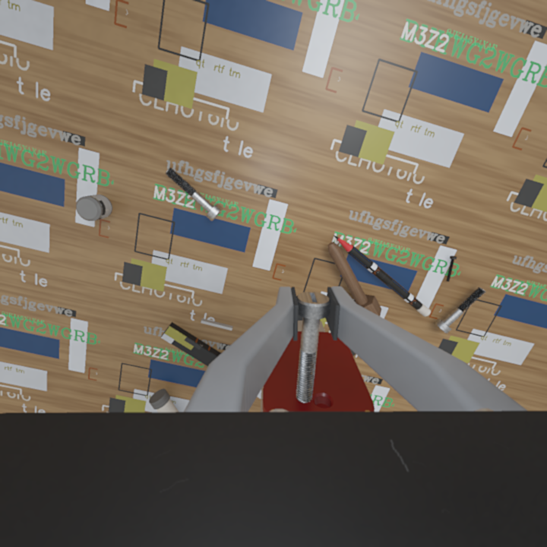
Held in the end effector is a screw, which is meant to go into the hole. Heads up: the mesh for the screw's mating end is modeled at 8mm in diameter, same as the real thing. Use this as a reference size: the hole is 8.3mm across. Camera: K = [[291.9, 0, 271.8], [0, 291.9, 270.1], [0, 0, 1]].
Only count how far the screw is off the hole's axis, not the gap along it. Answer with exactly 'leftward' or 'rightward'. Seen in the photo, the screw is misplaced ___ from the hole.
leftward
